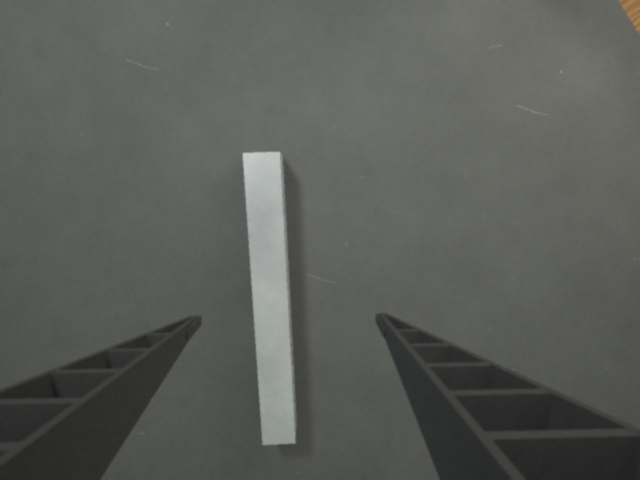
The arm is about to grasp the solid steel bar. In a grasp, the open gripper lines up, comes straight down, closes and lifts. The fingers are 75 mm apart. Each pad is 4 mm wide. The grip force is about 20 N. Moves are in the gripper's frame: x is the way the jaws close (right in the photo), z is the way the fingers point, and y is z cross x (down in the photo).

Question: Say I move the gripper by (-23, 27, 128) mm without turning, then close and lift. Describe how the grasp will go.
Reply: It's held firmly, and lifts cleanly.

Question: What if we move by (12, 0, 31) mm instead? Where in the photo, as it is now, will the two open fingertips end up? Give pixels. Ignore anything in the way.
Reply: (243, 297) and (387, 296)

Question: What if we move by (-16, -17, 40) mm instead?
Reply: (192, 262) and (332, 260)

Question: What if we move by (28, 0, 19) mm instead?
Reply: (270, 305) and (424, 303)

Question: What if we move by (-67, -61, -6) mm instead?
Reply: (11, 176) and (208, 175)
